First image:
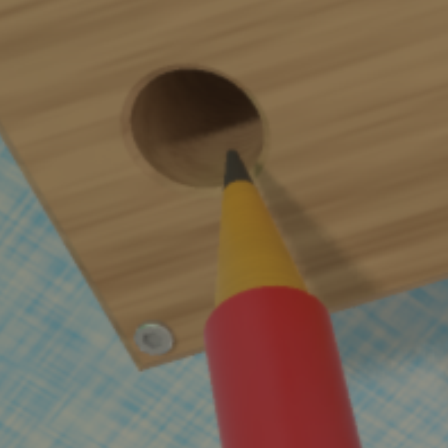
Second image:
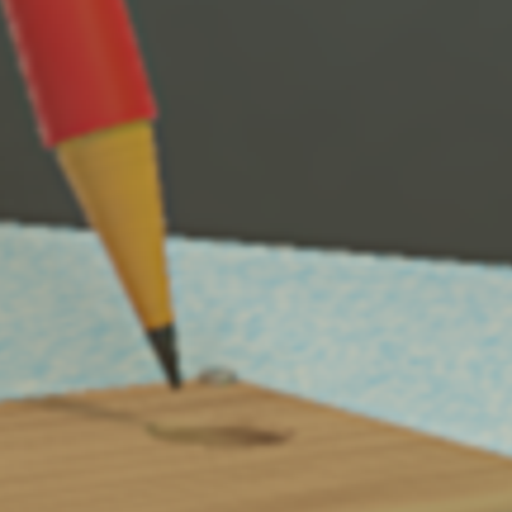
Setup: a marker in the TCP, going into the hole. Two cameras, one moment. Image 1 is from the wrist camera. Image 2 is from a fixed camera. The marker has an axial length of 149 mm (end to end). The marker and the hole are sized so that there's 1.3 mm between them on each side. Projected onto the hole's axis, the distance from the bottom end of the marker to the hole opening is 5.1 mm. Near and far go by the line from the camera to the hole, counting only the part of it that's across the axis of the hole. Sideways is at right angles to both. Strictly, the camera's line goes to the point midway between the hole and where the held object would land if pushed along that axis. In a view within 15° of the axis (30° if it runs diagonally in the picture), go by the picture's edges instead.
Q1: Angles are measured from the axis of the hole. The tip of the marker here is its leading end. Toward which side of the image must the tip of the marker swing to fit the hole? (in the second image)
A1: Left
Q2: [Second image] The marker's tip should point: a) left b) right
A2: a
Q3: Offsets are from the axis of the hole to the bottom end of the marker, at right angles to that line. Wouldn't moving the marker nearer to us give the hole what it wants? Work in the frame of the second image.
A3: No
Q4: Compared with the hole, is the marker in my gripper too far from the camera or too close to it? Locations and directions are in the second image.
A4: It's too close to the camera.
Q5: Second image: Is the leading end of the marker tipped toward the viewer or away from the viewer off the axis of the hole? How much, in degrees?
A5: Toward, 11 degrees
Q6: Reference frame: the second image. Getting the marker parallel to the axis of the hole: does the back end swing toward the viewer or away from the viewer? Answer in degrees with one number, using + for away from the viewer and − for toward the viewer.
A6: -11
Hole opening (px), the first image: (196, 132)
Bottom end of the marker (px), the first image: (232, 153)
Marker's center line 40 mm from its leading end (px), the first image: (278, 382)
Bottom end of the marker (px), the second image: (177, 390)
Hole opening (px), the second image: (219, 431)
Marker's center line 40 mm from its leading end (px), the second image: (83, 69)
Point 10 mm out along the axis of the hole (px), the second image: (221, 349)
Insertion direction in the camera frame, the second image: [-0.01, 0.99, 0.14]
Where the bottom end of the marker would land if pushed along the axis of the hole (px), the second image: (177, 432)
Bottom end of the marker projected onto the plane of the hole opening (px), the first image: (238, 137)
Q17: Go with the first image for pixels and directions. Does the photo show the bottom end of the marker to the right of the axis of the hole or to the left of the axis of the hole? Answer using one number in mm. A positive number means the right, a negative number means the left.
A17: 4.9
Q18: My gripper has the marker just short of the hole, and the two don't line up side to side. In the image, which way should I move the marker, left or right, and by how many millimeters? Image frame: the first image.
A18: Left, 4.9 mm
